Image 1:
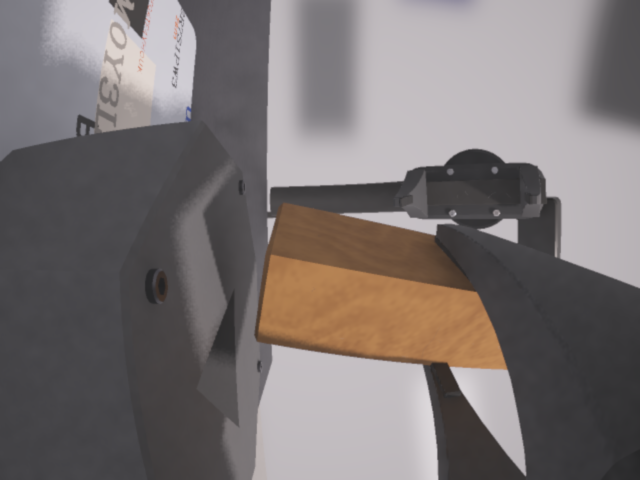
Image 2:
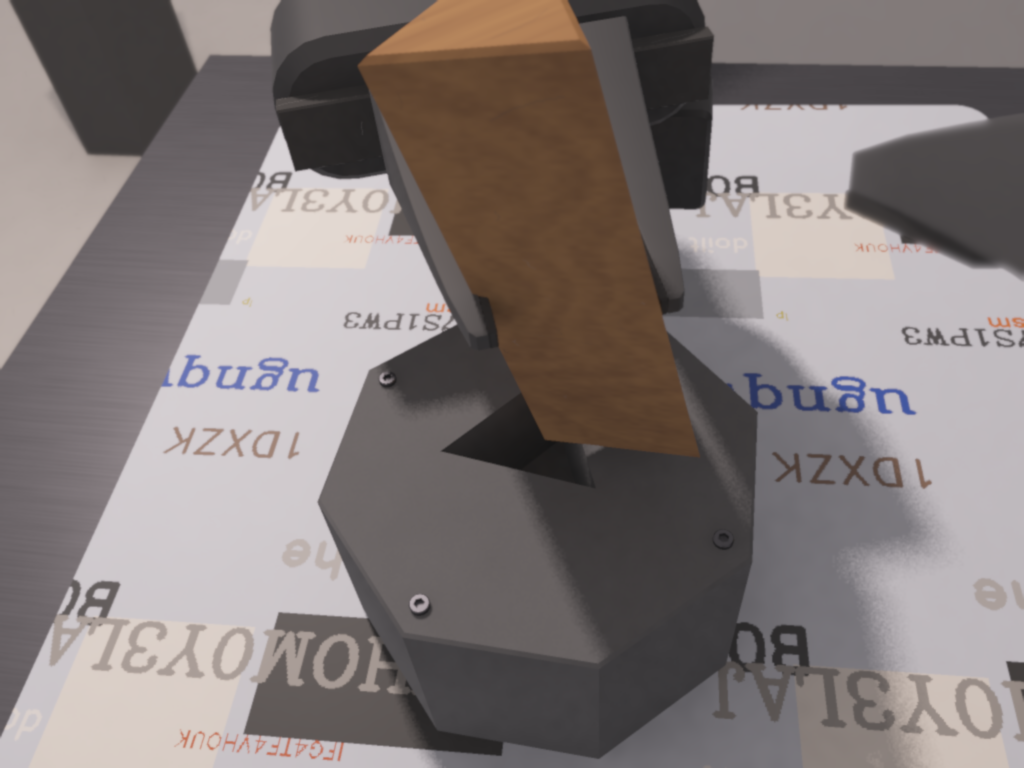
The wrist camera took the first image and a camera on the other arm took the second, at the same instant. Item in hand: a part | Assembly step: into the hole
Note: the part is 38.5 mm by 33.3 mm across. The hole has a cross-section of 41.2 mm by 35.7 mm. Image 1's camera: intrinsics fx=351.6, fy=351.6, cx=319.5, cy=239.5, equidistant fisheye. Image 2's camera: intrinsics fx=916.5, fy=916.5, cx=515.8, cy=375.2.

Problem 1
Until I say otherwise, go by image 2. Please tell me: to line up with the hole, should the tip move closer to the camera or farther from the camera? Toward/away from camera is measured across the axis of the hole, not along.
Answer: Farther
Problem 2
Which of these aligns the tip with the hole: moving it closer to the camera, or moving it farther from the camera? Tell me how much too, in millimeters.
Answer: Farther, 2.7 mm
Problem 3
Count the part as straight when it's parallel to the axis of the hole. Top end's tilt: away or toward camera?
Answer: toward
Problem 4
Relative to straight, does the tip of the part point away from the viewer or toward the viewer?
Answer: away
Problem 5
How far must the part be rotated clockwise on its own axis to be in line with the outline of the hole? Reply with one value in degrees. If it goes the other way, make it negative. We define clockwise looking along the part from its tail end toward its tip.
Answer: 0
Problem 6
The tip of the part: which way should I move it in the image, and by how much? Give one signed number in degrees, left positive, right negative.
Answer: 13°
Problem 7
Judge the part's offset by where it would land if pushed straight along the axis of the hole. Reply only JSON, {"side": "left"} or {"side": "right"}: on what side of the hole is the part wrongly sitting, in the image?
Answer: {"side": "right"}
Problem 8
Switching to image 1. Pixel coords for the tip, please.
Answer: [265, 266]
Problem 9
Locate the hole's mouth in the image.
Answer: [225, 367]
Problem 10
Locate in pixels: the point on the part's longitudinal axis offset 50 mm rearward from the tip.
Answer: [456, 299]
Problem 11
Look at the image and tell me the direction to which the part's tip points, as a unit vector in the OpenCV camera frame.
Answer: [-0.97, -0.19, -0.11]
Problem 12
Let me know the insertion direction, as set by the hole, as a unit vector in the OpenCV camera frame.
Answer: [-1.00, 0.02, -0.03]
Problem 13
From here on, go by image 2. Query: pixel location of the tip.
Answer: [631, 411]
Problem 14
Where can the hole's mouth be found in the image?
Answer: [531, 432]
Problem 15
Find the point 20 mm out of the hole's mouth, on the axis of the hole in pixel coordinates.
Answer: [526, 382]
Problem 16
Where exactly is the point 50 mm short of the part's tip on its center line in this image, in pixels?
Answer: [583, 275]
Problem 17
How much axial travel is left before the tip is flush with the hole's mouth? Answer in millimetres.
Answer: 11.3 mm
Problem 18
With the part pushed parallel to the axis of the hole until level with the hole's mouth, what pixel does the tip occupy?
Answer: [630, 439]
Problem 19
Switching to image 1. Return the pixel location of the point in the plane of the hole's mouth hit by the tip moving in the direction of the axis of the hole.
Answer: [219, 266]
